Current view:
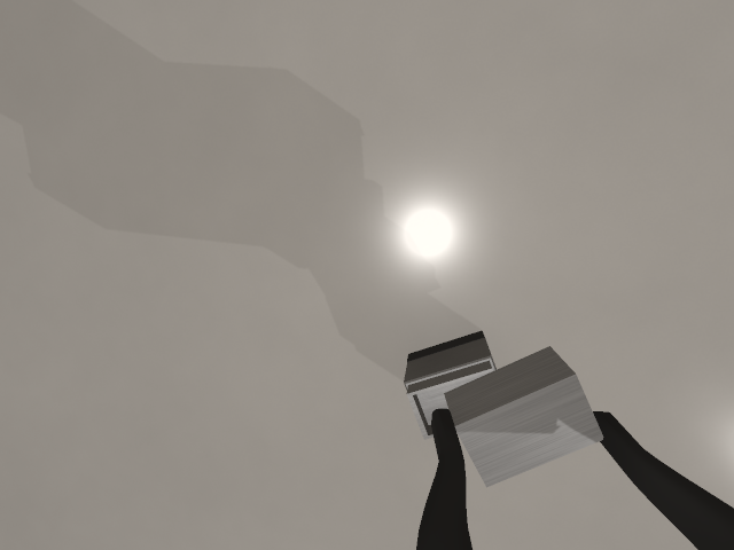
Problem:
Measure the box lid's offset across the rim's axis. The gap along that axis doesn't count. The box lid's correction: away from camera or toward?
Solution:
Away from the camera.
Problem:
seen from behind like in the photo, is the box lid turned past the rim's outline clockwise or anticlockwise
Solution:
anticlockwise
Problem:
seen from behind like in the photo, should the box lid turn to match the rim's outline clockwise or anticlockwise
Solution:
clockwise
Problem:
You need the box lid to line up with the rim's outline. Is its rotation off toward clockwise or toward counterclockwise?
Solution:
It's off toward counterclockwise.
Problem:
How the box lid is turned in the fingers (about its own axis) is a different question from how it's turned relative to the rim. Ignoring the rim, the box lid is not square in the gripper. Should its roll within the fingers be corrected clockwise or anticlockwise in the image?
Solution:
Clockwise
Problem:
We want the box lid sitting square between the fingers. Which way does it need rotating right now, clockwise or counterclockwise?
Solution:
It needs rotating clockwise, by 28°.
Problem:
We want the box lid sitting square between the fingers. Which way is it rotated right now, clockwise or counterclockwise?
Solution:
Right now it's rotated counterclockwise, by 28°.
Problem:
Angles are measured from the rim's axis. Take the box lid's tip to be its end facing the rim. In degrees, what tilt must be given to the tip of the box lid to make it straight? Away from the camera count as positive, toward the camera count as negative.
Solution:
+9°
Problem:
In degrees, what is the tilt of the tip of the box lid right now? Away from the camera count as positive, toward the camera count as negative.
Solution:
-9°
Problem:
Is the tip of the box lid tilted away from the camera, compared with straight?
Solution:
No
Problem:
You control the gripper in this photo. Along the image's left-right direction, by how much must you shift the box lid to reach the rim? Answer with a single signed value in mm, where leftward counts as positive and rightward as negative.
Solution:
+17.4 mm
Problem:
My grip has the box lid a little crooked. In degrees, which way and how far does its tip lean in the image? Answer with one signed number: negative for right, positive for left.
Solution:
6°
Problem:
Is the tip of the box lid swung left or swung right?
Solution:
It's swung left.
